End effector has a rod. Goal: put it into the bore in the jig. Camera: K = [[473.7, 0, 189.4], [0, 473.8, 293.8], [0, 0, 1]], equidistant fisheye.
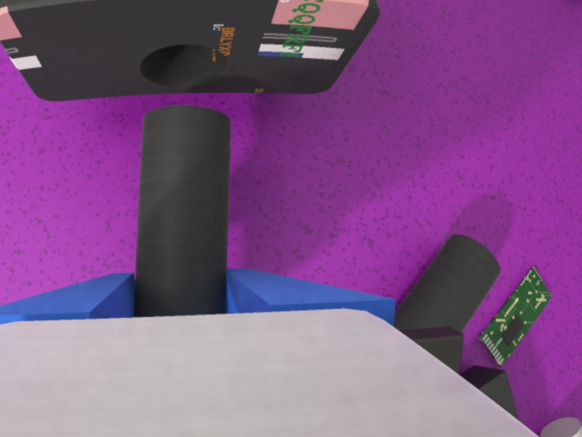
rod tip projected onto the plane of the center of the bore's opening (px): (185, 76)
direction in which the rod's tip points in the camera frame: [0.04, -1.00, -0.03]
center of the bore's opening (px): (184, 67)
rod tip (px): (187, 121)

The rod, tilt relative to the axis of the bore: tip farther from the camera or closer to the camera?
closer

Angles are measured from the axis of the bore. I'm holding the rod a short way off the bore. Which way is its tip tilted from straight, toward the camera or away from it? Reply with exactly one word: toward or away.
toward

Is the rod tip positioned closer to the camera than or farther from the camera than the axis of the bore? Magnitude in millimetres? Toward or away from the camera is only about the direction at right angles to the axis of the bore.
farther, 6.0 mm

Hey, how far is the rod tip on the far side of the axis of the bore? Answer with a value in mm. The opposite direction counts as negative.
6.0
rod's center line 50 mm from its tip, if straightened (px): (193, 276)
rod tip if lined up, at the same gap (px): (186, 113)
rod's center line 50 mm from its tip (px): (180, 276)
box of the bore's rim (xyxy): [139, 44, 229, 87]

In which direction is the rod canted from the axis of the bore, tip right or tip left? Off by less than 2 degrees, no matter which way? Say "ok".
right

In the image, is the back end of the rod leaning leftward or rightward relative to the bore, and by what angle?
Leftward, 5°
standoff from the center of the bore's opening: 16.7 mm
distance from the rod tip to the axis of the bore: 6.0 mm
